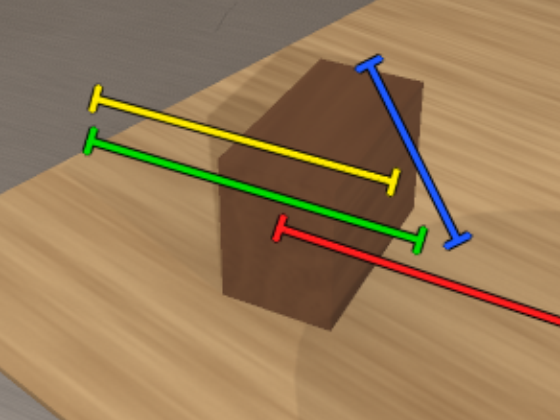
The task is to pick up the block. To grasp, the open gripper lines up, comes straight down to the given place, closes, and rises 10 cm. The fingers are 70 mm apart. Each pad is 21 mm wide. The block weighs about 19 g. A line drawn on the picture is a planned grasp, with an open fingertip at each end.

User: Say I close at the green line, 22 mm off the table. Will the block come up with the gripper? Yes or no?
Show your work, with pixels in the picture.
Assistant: Open fingertips: (90, 140) and (420, 240)
Way in: clear.
The fingers overlap it by 9 mm from their tips.
Width at the pads: 24 mm
Once gripped, the pads press on it head-on.
Weight: about 19 g
Center of mass: (325, 185), 16 mm horizontally from the middle of where it's gripped
The pads can hold that.
Answer: Yes
